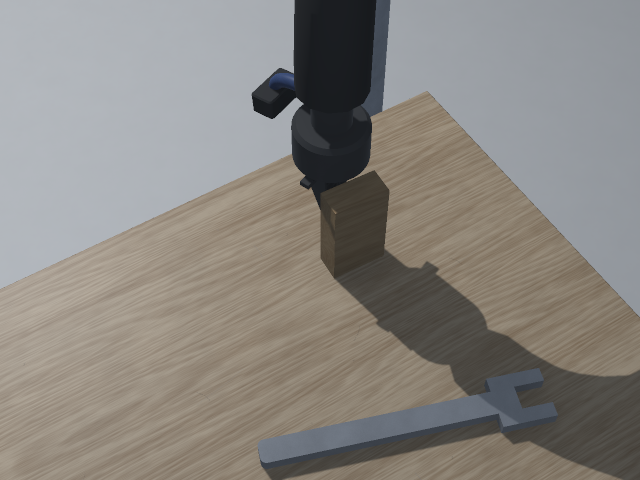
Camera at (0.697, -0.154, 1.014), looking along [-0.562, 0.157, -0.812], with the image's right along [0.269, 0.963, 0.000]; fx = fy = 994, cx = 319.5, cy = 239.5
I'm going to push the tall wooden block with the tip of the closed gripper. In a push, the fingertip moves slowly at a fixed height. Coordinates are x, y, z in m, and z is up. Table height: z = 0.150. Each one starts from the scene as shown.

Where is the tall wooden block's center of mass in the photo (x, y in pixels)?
(353, 225)

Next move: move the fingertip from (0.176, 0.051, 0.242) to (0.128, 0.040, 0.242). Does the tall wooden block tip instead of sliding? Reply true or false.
true

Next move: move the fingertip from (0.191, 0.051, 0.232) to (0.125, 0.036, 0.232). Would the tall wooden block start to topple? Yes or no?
Yes
